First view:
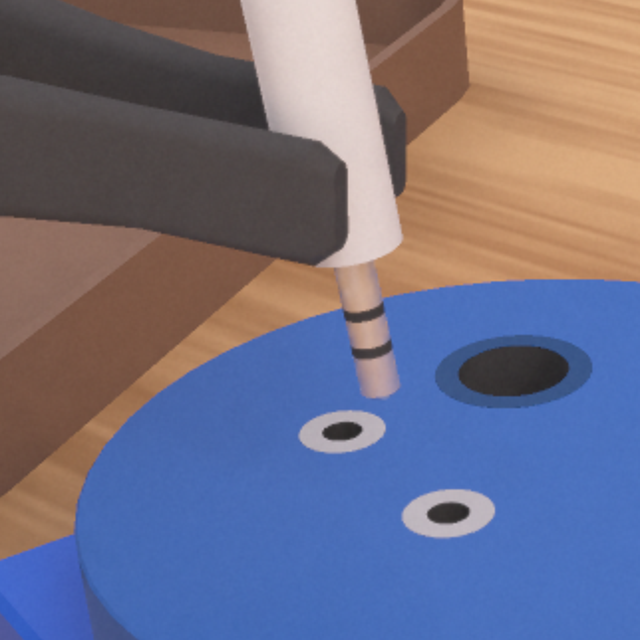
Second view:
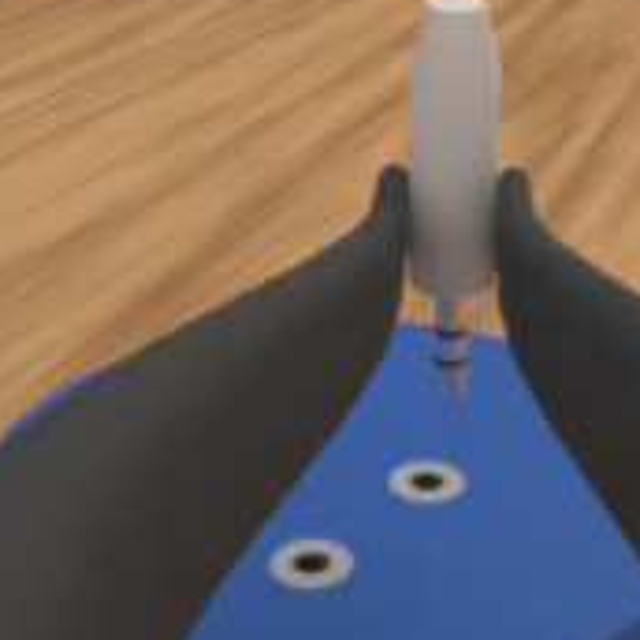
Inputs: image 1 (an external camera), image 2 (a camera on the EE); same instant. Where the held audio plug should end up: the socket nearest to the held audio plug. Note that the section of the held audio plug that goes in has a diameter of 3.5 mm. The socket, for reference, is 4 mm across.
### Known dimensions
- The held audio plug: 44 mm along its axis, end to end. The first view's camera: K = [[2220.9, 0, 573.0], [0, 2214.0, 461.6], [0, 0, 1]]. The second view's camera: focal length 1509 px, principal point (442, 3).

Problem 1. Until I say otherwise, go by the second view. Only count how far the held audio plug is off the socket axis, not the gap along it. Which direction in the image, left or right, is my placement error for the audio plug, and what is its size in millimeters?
Right, 2.3 mm
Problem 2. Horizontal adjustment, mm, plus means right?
-2.3 mm
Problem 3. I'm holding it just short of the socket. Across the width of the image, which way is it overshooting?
To the right.
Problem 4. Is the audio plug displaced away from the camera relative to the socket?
No
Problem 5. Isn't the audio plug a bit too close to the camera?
Yes
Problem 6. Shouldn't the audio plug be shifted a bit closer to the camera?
No
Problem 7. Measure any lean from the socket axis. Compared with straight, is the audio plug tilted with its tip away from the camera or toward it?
It's tilted with its tip away from the camera.
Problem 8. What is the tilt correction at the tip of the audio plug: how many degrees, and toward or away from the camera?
6° toward the camera
